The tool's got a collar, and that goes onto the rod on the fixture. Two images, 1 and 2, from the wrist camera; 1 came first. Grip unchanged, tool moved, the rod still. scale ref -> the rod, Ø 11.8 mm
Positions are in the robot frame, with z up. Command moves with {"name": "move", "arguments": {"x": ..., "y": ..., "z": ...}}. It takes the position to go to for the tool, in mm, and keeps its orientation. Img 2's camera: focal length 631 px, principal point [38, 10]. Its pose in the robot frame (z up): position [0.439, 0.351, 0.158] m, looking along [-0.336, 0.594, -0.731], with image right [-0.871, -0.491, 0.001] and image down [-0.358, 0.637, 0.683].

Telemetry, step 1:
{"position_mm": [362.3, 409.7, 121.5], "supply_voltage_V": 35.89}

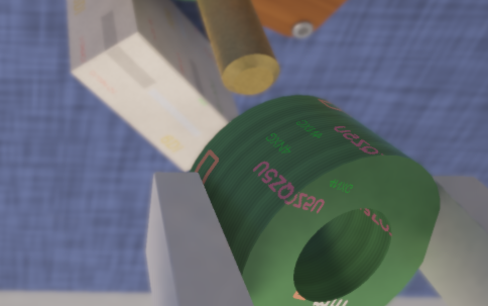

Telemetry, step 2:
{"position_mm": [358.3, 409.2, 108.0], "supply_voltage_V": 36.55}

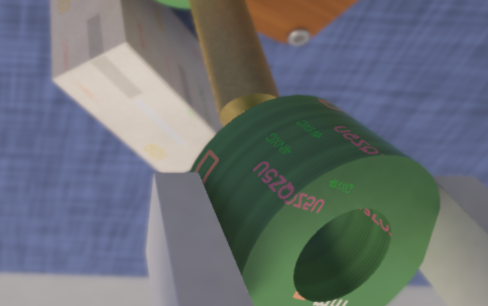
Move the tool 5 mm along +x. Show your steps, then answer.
Now at [358.3, 409.2, 108.0]
Move by [5.0, 0.0, 0.0]
x: 358.3 + 5.0 = 363.3
y: 409.2 + 0.0 = 409.2
z: 108.0 + 0.0 = 108.0
Answer: {"name": "move", "arguments": {"x": 363.3, "y": 409.2, "z": 108.0}}

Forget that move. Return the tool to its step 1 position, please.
{"name": "move", "arguments": {"x": 362.3, "y": 409.7, "z": 121.5}}

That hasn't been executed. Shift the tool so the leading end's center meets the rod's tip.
{"name": "move", "arguments": {"x": 356.6, "y": 409.8, "z": 94.2}}
